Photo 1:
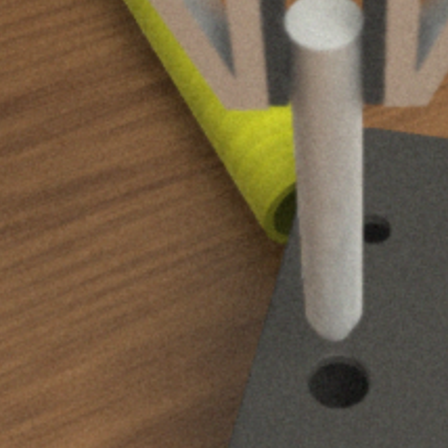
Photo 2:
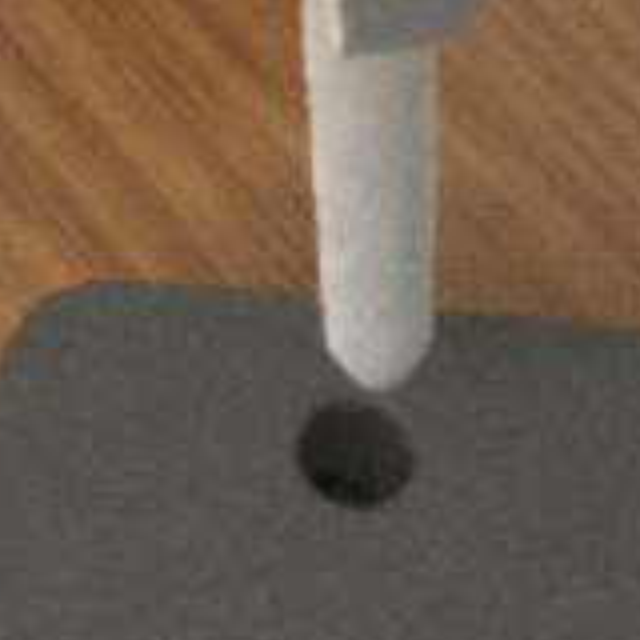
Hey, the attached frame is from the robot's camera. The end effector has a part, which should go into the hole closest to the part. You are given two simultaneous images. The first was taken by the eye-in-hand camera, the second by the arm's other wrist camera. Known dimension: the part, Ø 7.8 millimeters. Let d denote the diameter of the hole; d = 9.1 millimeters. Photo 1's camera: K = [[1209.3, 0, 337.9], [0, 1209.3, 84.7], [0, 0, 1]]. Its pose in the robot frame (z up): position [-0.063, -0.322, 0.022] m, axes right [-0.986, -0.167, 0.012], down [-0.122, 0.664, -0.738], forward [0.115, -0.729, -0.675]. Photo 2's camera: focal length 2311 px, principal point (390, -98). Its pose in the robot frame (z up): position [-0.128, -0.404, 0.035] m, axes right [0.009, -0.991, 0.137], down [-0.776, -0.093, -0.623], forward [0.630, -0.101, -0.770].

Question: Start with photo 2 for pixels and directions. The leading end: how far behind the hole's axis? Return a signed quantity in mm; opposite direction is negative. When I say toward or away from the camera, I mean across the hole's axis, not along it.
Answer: +1
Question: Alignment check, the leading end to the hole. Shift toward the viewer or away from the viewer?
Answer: Toward
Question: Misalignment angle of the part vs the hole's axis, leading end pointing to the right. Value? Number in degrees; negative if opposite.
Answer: +8
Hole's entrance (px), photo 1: (338, 380)
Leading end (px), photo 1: (333, 324)
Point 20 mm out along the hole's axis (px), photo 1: (340, 296)
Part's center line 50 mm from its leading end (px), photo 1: (326, 105)
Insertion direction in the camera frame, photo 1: [-0.01, 0.74, 0.68]
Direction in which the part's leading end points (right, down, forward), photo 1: [0.01, 0.63, 0.78]
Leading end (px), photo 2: (379, 359)
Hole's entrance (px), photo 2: (357, 450)
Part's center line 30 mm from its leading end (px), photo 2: (372, 133)
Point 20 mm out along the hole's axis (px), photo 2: (393, 326)
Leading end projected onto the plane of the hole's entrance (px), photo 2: (356, 440)
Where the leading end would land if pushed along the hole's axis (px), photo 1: (332, 379)
